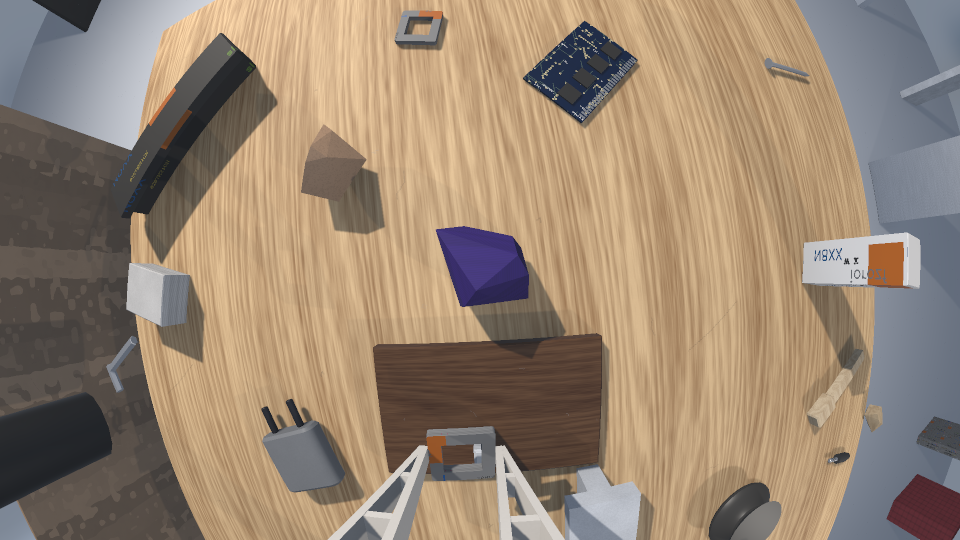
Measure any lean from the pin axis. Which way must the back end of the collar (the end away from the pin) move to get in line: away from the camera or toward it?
Toward it

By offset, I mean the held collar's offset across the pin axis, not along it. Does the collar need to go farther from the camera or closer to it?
Farther from the camera, by 11.0 mm.

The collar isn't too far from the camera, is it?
No, it isn't.

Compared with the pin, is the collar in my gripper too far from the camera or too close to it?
It's too close to the camera.

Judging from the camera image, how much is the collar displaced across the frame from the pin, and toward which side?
9.0 mm toward the left

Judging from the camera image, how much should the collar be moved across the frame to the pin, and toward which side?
9.0 mm toward the right

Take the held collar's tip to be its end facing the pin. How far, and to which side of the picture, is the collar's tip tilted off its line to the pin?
7° to the left

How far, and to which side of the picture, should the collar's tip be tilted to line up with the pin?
7° to the right
